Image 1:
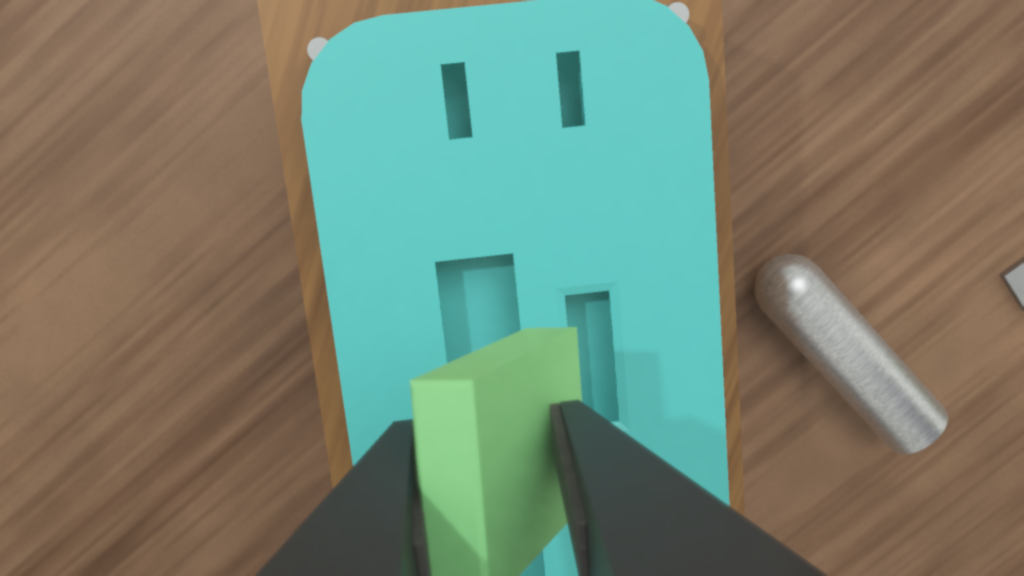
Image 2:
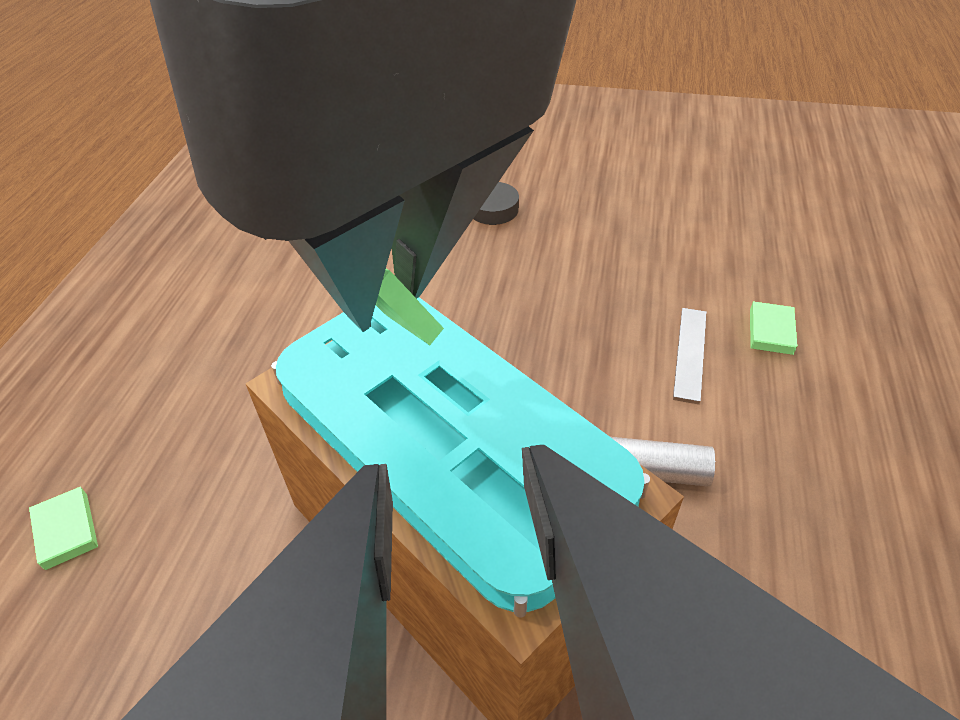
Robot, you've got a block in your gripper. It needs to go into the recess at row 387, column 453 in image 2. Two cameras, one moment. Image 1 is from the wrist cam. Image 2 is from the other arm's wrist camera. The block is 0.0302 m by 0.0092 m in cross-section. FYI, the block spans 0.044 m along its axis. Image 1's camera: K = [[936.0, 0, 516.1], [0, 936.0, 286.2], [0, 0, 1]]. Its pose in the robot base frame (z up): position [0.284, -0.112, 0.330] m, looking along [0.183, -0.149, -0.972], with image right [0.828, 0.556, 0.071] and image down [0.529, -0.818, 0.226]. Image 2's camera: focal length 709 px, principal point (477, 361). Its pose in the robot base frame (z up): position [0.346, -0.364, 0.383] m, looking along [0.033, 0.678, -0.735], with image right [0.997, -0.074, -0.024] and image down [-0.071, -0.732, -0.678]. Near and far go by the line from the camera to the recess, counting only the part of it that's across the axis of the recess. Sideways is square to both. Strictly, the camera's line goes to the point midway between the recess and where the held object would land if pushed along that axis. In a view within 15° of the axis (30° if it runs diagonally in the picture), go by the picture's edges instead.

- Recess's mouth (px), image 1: (593, 360)
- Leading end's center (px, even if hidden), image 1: (559, 412)
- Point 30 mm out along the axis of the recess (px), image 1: (616, 408)
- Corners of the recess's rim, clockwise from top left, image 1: (565, 296), (610, 291), (620, 423), (576, 428)
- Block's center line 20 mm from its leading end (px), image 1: (515, 444)
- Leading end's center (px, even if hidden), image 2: (415, 322)
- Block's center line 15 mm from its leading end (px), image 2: (396, 304)
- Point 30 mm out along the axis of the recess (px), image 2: (450, 342)
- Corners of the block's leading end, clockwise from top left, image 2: (400, 302), (442, 329), (430, 344), (389, 315)
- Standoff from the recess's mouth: 45.9 mm
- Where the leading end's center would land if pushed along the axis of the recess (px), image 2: (423, 393)
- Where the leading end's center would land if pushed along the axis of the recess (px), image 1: (535, 338)

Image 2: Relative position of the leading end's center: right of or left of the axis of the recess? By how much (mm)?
13.9 mm left

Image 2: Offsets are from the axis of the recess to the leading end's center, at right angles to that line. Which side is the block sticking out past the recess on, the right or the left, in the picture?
left

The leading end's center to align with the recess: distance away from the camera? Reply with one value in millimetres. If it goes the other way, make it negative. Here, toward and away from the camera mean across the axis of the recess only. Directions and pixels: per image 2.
2.2

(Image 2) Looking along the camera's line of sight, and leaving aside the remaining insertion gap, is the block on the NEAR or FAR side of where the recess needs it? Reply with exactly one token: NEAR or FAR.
NEAR

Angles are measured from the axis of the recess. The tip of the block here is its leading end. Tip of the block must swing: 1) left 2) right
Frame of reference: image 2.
1

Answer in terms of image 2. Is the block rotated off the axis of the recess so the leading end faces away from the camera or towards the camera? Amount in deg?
10° away

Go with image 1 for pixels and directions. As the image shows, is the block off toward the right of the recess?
No

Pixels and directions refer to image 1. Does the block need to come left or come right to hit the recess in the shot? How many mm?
Right, 10.0 mm
